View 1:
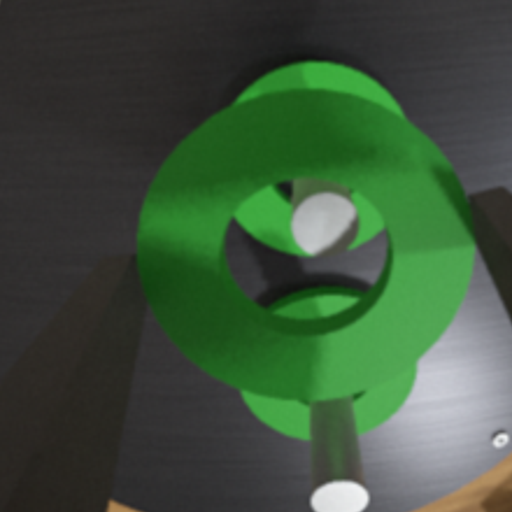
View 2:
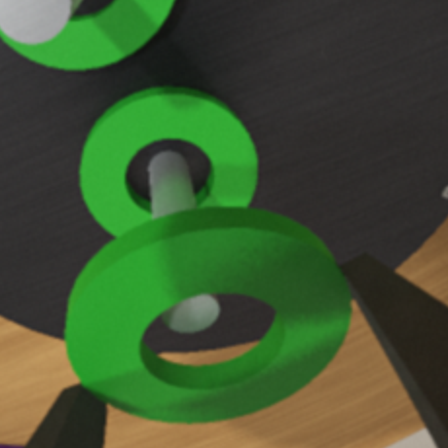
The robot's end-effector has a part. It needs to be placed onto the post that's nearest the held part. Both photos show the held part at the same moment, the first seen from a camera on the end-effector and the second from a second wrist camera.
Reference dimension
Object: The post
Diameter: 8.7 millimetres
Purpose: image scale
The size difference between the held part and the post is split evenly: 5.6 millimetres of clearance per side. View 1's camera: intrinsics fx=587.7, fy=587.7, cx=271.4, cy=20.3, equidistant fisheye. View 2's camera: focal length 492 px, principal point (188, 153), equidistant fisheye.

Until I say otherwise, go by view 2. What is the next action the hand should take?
It's lined up and straight, so push it straight on.
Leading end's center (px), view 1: (305, 247)
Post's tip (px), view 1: (325, 225)
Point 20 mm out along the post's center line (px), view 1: (336, 287)
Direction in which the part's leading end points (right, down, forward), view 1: [0.05, 0.04, 1.00]
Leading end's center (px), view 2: (208, 321)
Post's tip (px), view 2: (190, 313)
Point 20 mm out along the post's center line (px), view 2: (208, 424)
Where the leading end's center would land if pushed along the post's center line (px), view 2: (204, 301)
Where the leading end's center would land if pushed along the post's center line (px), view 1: (305, 236)
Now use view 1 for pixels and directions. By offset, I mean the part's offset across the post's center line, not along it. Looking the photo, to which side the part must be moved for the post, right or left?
Right
